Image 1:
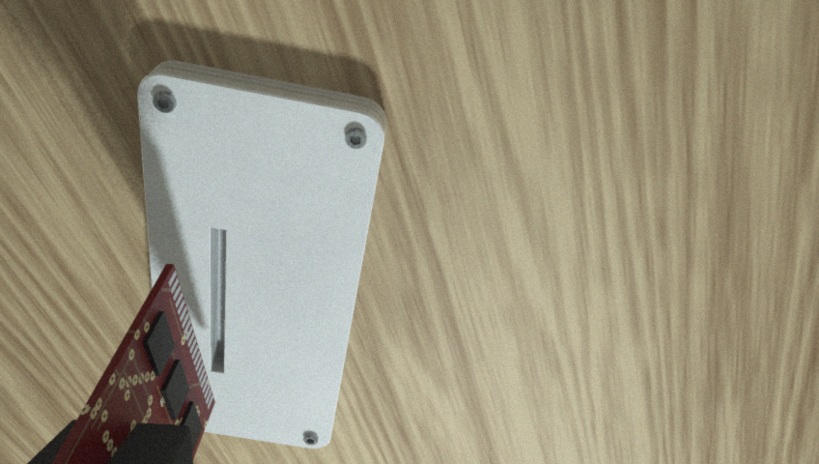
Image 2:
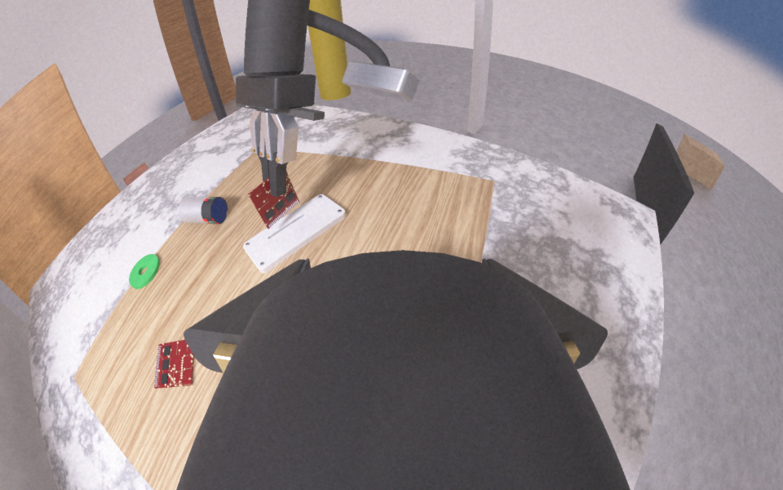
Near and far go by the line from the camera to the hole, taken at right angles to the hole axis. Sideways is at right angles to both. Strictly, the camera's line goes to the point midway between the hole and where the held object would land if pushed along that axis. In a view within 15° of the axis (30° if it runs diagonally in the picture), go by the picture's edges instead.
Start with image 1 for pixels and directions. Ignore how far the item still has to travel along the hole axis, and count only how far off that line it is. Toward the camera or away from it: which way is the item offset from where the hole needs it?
Toward
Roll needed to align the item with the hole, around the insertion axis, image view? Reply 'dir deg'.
cw 10
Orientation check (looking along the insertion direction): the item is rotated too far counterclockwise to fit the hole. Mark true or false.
True
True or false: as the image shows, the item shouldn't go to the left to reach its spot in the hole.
True
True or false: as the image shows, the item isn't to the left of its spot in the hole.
False
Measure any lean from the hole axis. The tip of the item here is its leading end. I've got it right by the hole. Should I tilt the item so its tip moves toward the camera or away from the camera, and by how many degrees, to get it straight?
Tip away from the camera, 4°
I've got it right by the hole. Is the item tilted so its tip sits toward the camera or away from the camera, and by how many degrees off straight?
Tip toward the camera, 4°
